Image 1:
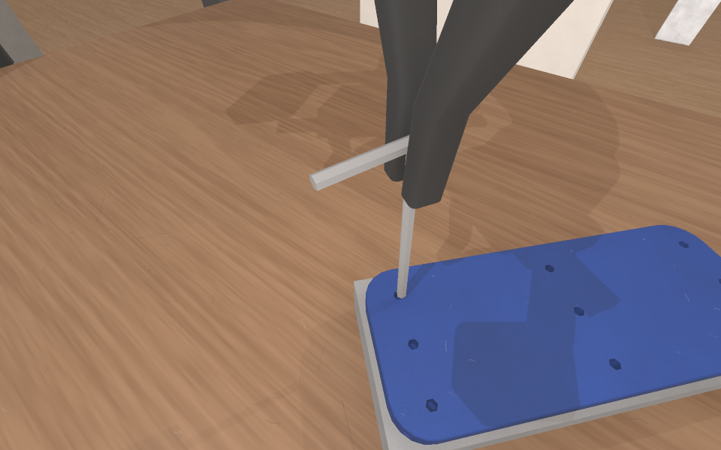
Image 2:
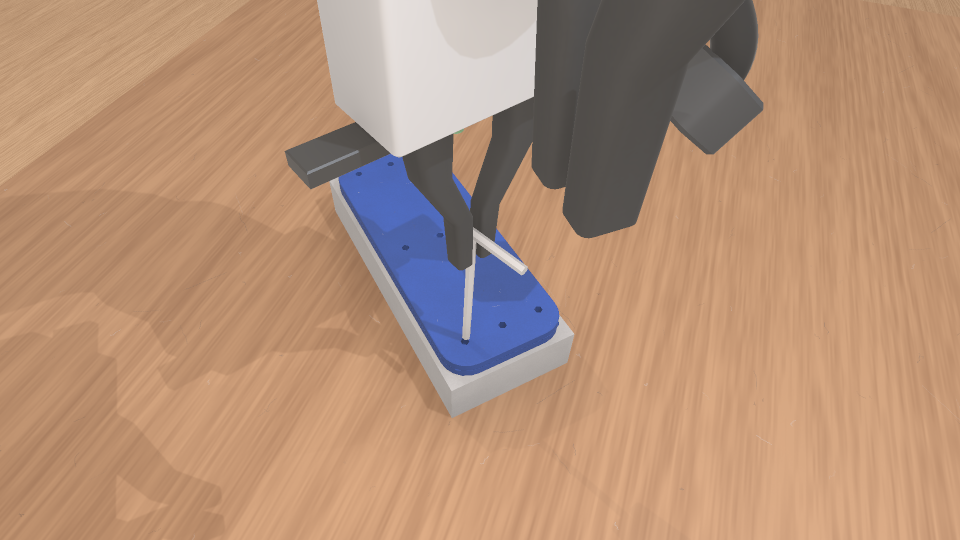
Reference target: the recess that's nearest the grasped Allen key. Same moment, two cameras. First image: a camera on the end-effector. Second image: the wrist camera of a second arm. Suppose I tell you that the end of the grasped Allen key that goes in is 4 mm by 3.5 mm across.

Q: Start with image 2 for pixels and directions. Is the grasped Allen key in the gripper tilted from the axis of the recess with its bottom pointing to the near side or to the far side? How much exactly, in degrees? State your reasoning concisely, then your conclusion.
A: Bottom at (466, 337)
50 mm back along its center line: (470, 273)
If it were straight, that would be at (467, 269)
The difference has a component of 4.4 px to the near side
At about 1.79 px/mm, that's 4.4 / 1.79 = 2.5 mm
Its back end leans asin(2.5 / 50) = 3° that way, so its bottom points to the far side
Answer: 3 degrees to the far side
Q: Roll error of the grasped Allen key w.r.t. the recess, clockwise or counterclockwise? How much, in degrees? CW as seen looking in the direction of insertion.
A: Unclear from this view: somewhere between 4 degrees clockwise and 25 degrees counterclockwise. A closer look or another angle would help.
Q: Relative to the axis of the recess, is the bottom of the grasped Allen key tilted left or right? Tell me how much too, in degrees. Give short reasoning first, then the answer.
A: Bottom at (466, 337)
50 mm back along its center line: (470, 273)
If it were straight, that would be at (467, 269)
The difference has a component of 2.9 px right
At about 2.37 px/mm, that's 2.9 / 2.37 = 1.2 mm
Its back end leans asin(1.2 / 50) = 1° that way, so its bottom points left
Answer: 1 degree left
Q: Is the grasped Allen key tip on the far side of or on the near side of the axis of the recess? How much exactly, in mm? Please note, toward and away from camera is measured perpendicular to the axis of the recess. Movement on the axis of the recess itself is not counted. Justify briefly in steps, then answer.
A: Image 2: bottom at (466, 337), recess at (464, 341)
Image 1: bottom at (401, 294), recess at (398, 295)
Let g be the gap along the axis, d the offset away from image 2's camera, and s the offset to the right in image 2
s ≈ 0.5 mm
In image 2 it looks 2.1 mm out along the axis: 0.57 g + 0.82 d = 2.1
In image 1 it looks 1.0 mm across the axis (right is positive): 1.0 d - 0.07 s = 1.0
Solving: g = 2.2 mm, d = 1.0 mm
Answer: 1.0 mm to the far side
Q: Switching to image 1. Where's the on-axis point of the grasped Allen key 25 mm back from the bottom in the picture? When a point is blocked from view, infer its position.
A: (404, 260)
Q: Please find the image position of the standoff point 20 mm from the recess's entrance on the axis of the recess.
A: (403, 269)
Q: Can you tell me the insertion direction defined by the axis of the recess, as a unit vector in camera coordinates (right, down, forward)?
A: [0.00, 0.65, 0.76]
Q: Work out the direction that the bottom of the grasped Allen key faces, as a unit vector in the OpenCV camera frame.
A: [0.05, 0.65, 0.76]
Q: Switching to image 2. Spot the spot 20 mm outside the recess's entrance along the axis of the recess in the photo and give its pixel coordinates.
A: (465, 316)
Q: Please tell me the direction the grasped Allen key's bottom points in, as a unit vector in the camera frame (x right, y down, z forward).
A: [-0.06, 0.62, 0.78]
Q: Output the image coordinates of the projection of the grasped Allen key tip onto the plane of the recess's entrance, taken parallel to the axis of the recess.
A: (466, 339)
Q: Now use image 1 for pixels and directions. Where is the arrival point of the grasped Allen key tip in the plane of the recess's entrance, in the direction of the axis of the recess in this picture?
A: (400, 297)
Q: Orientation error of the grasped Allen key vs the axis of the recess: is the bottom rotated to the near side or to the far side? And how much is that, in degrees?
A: 1 degree to the far side
